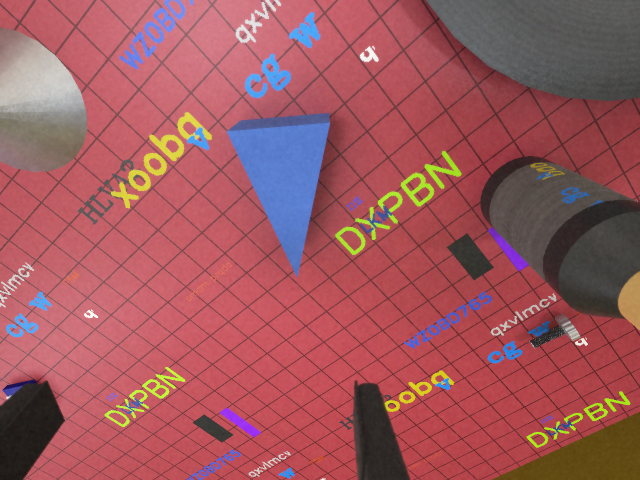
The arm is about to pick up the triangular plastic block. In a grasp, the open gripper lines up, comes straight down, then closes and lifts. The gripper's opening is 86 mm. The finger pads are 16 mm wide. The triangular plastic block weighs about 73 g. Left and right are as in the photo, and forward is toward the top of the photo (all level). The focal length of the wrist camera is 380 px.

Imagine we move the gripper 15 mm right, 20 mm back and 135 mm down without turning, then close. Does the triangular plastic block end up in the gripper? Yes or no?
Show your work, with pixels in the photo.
Open fingertips: (223, 249) and (360, 248)
Their height above the table: 17 mm
Way in: clear.
The fingers overlap it by 19 mm from their tips.
Width at the pads: 9 mm
Once gripped, the pads press on it about 15° from head-on.
Weight: about 73 g
Center of mass: (288, 174), 48 mm horizontally from the middle of where it's gripped
The pads can hold that.
Answer: Yes

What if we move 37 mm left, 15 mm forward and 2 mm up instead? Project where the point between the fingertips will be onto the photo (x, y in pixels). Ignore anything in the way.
(57, 365)

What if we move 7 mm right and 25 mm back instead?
(238, 457)

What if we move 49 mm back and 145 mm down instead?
(273, 280)

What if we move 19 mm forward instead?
(195, 349)
